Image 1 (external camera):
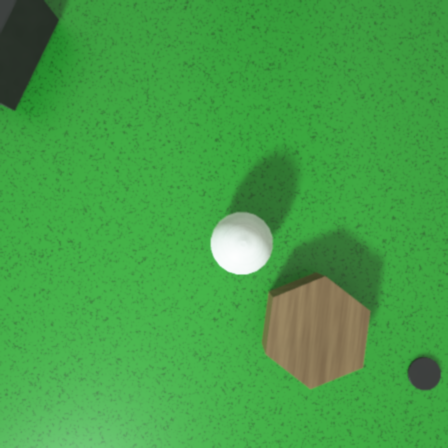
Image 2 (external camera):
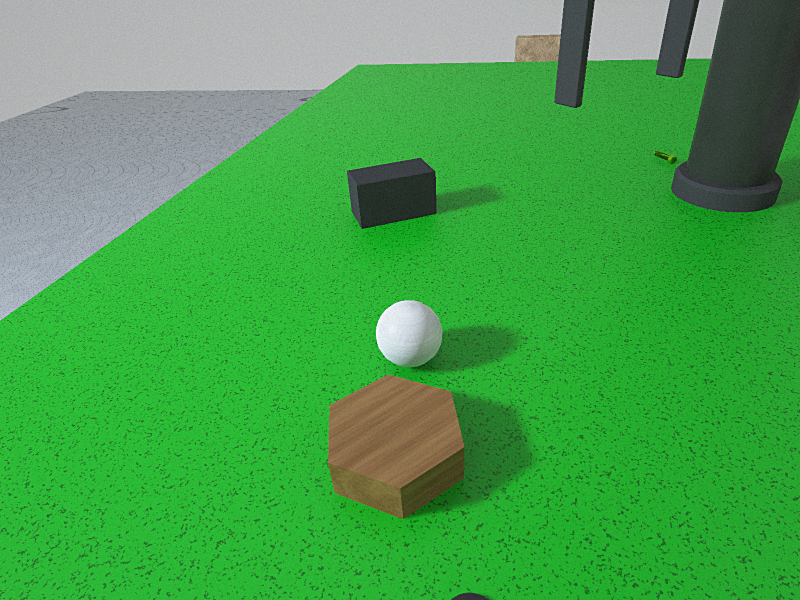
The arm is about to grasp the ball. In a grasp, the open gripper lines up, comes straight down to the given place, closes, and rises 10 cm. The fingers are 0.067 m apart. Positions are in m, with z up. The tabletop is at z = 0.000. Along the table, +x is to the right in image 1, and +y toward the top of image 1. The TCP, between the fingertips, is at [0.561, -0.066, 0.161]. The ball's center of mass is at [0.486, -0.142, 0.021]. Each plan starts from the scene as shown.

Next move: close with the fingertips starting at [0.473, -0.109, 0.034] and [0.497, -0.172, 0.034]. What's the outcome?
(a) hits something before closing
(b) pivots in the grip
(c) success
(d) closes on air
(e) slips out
e

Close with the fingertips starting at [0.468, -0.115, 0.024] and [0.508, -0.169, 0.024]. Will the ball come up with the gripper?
Yes

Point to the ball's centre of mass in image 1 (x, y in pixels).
[241, 243]

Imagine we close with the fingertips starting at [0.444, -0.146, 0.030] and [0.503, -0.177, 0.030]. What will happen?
A finger catches its edge, and pushes it aside.

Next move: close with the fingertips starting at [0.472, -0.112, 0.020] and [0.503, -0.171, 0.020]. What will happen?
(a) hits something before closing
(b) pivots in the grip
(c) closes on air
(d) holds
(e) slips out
d

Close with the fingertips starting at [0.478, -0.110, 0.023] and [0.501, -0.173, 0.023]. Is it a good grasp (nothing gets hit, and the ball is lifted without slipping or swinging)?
Yes
